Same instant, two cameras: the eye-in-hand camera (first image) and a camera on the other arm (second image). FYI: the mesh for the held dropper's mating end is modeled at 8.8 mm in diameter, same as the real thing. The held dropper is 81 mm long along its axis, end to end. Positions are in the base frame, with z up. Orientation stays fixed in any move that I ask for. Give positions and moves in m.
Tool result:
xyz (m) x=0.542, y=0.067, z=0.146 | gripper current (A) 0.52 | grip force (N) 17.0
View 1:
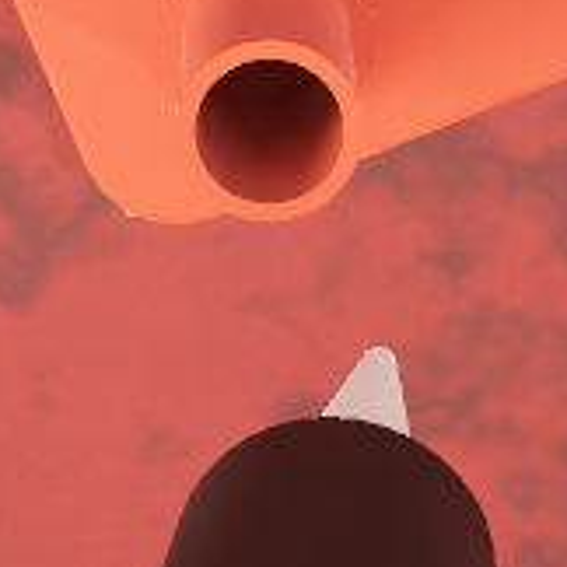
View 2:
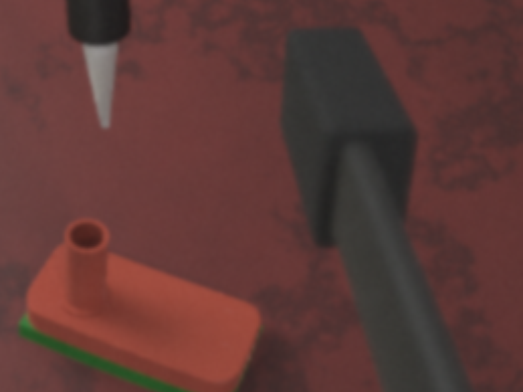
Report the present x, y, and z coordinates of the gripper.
x=0.542, y=0.067, z=0.146

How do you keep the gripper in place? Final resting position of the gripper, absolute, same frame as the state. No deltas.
x=0.542, y=0.067, z=0.146

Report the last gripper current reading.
0.52 A
